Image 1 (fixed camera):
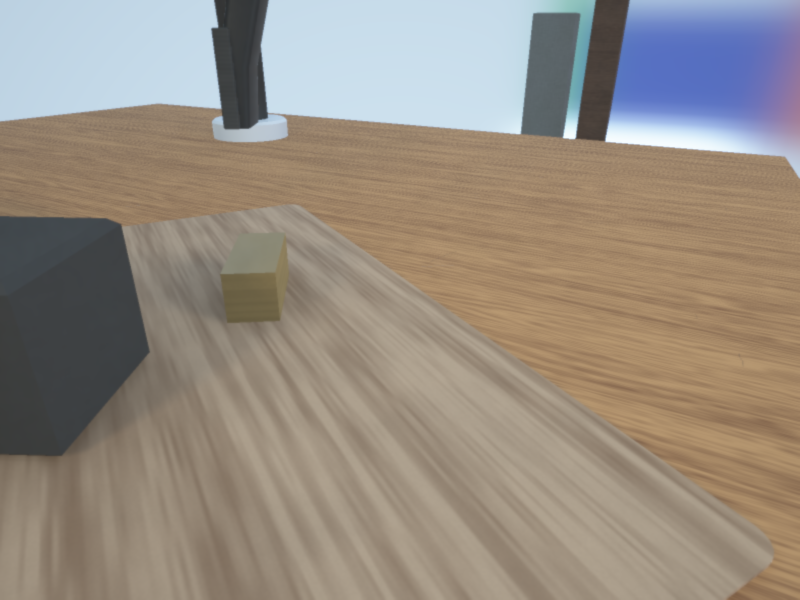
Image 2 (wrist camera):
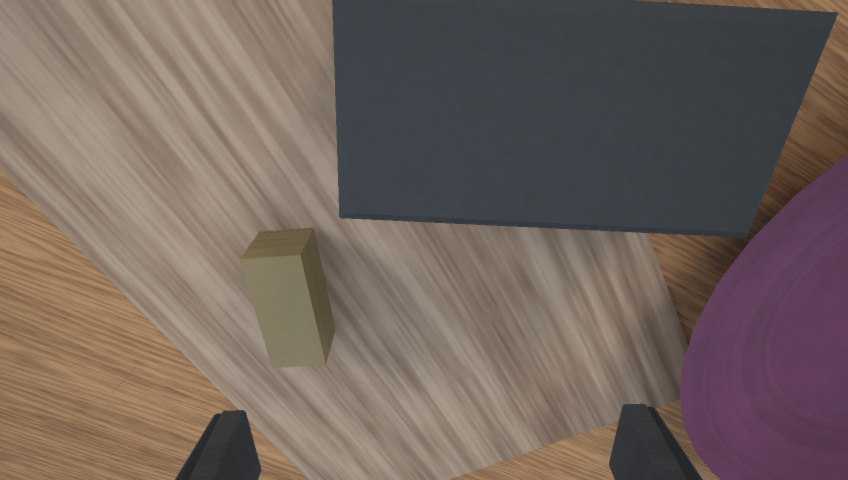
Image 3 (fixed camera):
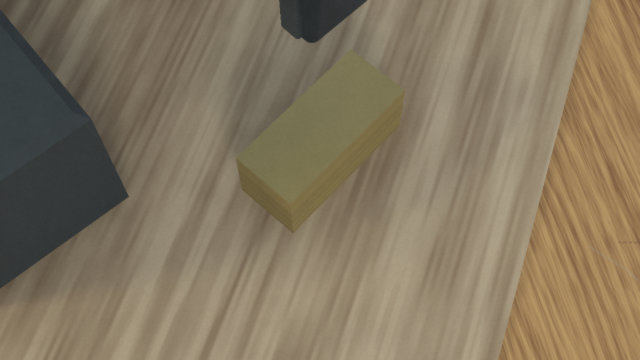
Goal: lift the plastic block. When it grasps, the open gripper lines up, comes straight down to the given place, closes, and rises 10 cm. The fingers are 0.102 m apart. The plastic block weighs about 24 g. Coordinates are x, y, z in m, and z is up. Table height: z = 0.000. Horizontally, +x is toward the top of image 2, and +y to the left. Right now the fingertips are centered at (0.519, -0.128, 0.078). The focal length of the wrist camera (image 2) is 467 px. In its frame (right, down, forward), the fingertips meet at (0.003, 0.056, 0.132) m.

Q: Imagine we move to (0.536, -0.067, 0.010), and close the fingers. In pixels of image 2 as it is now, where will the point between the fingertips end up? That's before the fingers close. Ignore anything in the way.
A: (278, 265)

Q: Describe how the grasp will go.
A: It's held firmly, and lifts cleanly.

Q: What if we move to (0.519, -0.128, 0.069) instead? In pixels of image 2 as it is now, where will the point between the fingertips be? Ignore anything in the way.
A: (433, 413)

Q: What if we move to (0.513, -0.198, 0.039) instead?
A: (624, 361)

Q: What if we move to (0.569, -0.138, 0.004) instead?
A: (460, 179)

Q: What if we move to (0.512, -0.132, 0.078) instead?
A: (448, 454)

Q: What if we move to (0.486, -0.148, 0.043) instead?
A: (484, 422)

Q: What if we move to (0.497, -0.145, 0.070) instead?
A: (485, 464)
